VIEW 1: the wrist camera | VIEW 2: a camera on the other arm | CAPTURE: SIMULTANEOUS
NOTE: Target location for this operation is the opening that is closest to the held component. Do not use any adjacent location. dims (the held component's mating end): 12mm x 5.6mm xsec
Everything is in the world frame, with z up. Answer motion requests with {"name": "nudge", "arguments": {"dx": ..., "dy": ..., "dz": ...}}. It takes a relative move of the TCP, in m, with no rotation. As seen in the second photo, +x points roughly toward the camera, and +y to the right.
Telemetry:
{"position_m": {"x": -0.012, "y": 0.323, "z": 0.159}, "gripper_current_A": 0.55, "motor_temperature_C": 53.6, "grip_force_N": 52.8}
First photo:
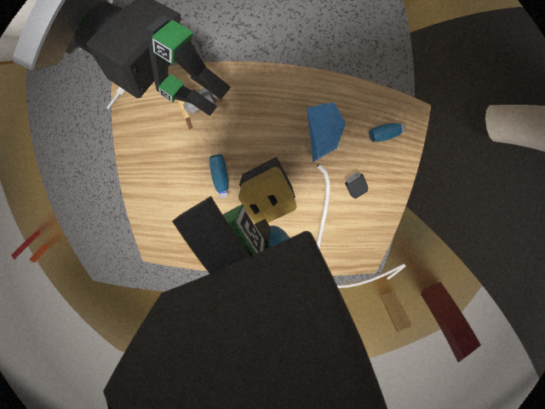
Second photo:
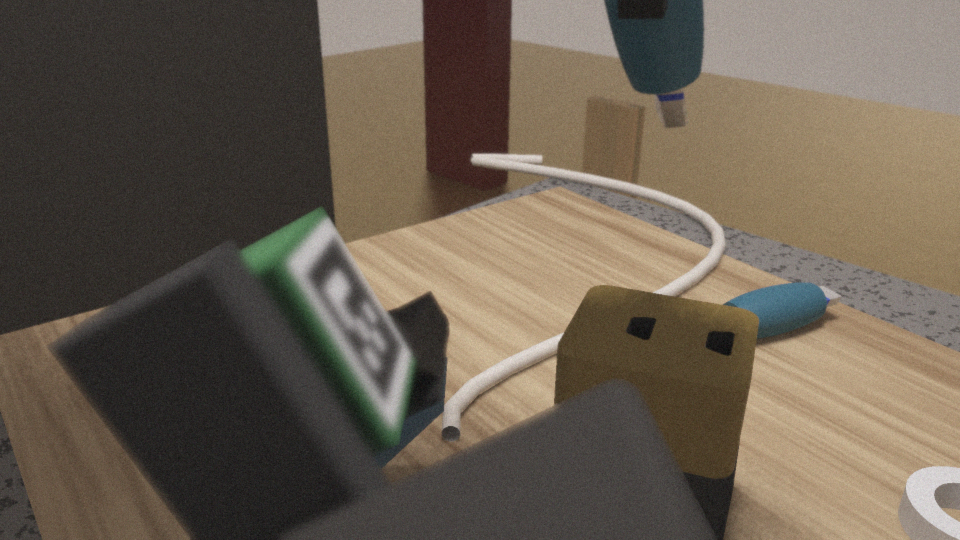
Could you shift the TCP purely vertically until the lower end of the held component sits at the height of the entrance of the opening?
{"name": "nudge", "arguments": {"dx": 0.000, "dy": 0.000, "dz": -0.061}}
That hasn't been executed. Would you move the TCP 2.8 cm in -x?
{"name": "nudge", "arguments": {"dx": -0.028, "dy": 0.000, "dz": 0.000}}
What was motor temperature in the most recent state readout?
53.6 C
